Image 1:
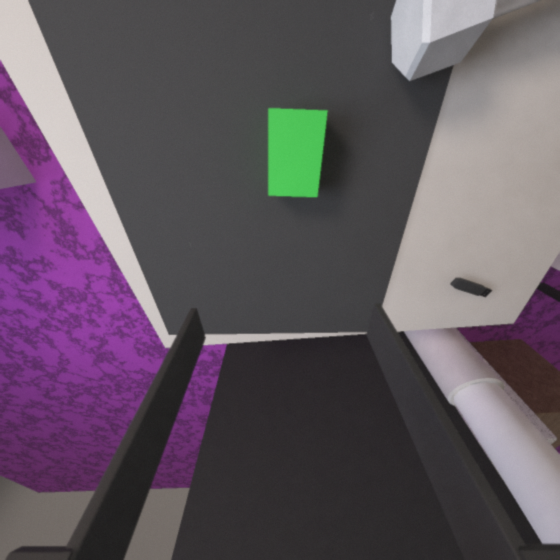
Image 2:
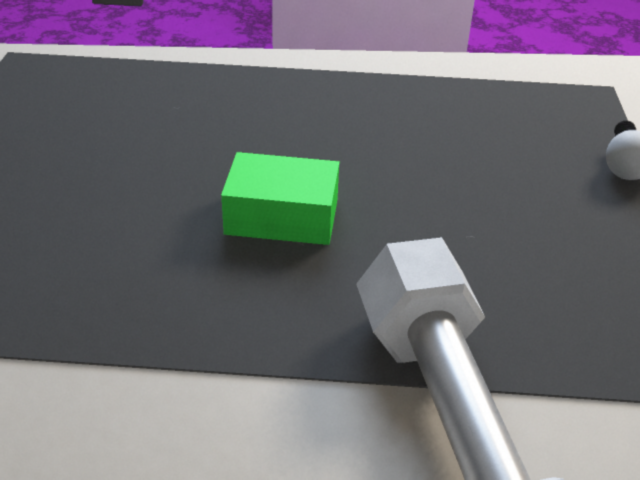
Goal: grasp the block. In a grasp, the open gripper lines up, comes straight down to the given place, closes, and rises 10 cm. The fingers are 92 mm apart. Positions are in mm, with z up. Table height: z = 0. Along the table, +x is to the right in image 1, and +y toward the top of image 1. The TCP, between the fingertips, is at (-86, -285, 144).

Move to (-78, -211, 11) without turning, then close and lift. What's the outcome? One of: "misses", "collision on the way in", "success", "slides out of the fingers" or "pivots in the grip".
success
